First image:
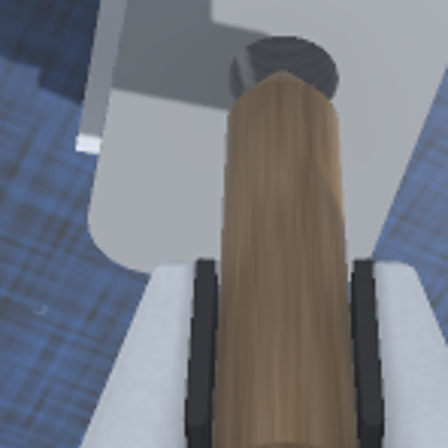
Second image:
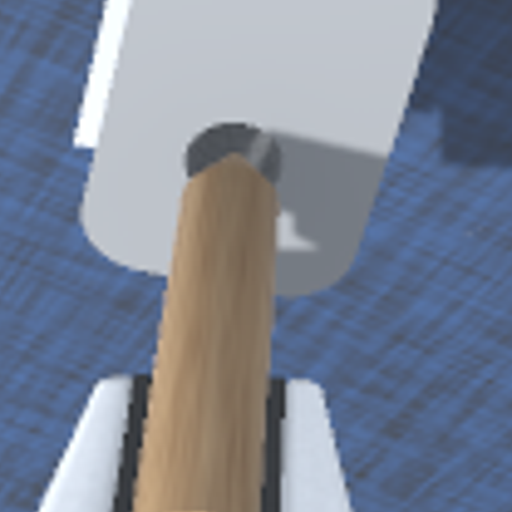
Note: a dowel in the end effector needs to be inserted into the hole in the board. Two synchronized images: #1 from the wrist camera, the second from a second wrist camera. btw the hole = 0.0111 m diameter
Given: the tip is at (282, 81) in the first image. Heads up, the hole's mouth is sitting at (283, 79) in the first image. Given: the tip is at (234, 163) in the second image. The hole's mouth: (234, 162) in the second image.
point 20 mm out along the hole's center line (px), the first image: (283, 224)
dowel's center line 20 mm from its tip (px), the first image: (283, 227)
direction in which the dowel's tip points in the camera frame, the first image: [-0.01, -0.62, 0.78]
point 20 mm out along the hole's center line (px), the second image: (219, 306)
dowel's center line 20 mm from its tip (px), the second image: (218, 306)
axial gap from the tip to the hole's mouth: 0 mm
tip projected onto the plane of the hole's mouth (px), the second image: (234, 162)
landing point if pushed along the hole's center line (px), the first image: (282, 80)
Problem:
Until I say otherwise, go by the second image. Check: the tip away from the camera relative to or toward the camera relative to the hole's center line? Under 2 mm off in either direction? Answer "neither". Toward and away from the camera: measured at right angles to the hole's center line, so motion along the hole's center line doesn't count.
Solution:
neither
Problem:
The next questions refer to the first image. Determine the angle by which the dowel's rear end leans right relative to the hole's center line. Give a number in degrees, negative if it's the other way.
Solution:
0
